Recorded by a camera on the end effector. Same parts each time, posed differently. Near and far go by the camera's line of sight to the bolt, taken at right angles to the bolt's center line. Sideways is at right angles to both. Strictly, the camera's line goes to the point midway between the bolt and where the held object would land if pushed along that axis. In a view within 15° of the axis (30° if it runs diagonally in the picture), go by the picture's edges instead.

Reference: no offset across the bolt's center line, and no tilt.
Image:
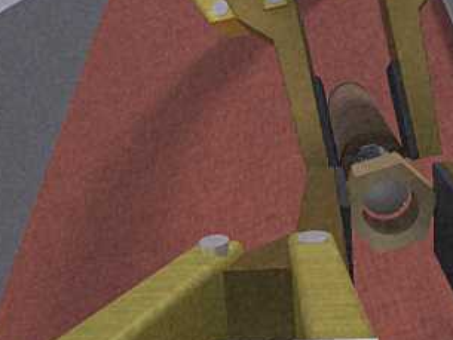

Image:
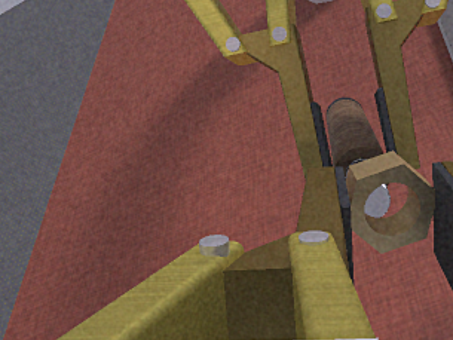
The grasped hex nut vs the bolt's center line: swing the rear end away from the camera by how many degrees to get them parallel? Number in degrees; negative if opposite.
-5
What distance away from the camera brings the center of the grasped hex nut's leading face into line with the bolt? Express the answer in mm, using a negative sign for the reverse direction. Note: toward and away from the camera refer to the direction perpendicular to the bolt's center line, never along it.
11.4
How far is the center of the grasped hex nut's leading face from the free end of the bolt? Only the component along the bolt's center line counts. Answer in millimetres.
28.1 mm

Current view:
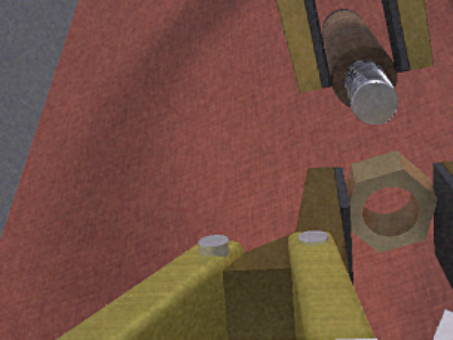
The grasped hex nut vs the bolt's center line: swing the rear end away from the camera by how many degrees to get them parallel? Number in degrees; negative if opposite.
-5
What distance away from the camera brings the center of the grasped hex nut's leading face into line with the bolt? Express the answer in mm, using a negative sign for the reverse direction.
-19.7
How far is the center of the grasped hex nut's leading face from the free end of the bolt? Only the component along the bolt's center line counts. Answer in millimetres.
6.5 mm

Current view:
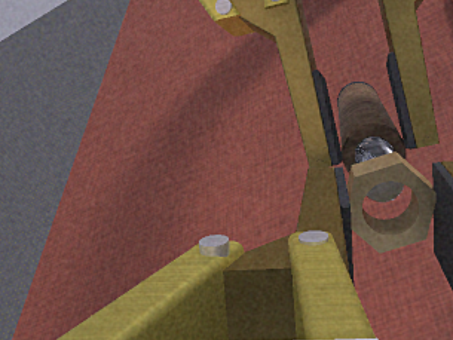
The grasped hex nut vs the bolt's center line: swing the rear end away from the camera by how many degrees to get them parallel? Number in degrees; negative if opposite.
-1
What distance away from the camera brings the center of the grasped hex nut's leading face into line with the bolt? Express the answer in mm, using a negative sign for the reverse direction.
-1.5
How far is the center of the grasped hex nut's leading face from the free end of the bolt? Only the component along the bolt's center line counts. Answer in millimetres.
6.0 mm
